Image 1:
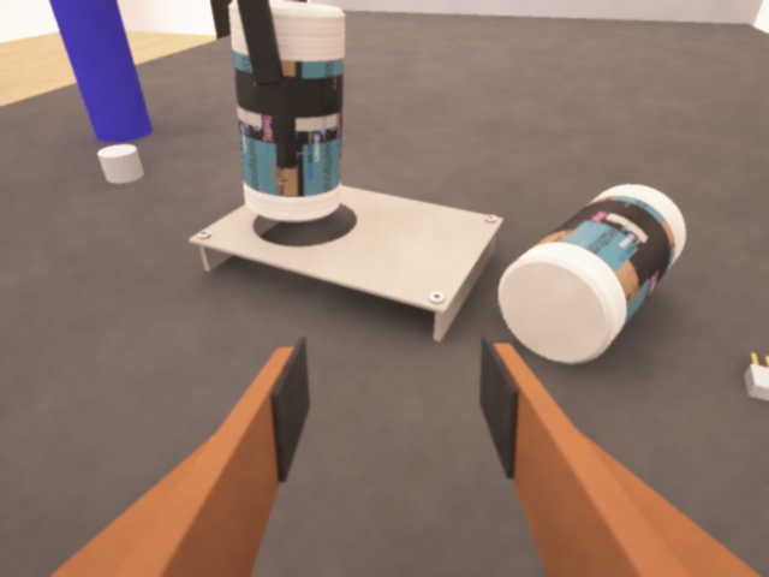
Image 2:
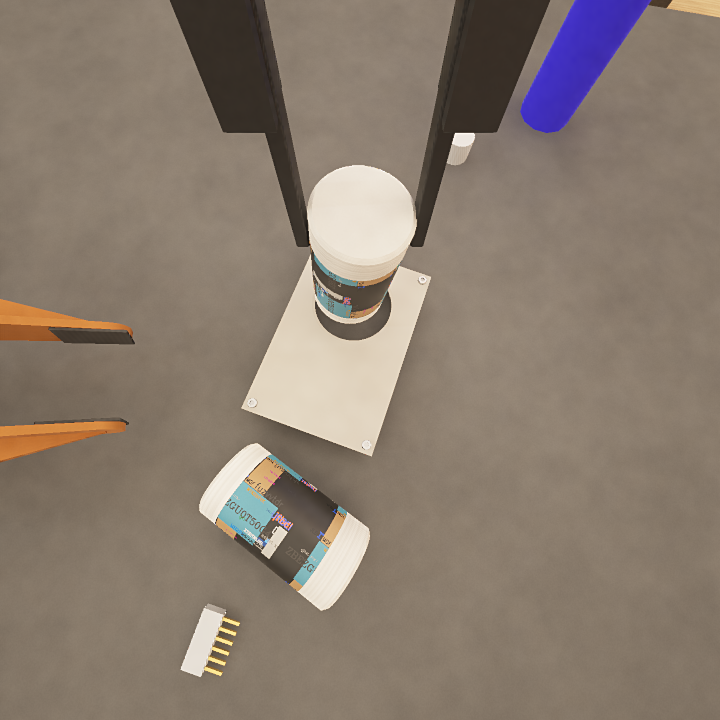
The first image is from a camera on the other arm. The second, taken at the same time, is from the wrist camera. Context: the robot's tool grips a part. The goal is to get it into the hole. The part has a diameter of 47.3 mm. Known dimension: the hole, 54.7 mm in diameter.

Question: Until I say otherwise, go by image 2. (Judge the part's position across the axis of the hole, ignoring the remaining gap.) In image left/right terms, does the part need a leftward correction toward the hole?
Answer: No
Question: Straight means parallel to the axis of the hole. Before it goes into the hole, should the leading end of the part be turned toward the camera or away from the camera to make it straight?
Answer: toward
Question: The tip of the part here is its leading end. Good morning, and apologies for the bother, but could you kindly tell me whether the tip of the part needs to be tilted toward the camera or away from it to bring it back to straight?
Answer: Toward
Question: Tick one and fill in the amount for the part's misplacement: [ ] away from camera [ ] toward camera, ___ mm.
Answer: Away from camera, 4.3 mm
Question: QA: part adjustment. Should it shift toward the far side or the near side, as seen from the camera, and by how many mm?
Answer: Near side, 4.3 mm
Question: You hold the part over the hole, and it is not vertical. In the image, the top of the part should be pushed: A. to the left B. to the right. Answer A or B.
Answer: A
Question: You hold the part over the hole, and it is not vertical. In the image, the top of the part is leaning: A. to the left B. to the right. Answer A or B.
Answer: B
